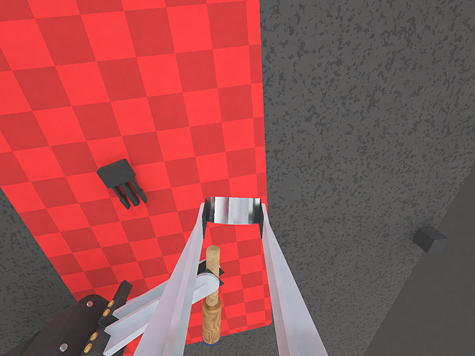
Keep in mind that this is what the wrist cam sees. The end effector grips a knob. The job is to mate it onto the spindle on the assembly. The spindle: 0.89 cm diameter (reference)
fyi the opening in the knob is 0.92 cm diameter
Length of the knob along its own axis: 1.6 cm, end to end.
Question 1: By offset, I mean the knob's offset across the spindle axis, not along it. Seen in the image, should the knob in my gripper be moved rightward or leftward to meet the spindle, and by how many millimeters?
Leftward, 12.1 mm
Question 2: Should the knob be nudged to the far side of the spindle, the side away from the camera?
No
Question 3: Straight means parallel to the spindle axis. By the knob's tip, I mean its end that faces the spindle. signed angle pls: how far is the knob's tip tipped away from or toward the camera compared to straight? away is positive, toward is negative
-30°
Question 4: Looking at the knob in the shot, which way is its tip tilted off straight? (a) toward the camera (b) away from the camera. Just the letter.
a
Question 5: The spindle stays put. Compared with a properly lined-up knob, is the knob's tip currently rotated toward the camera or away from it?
The tip is rotated 30° toward the camera.
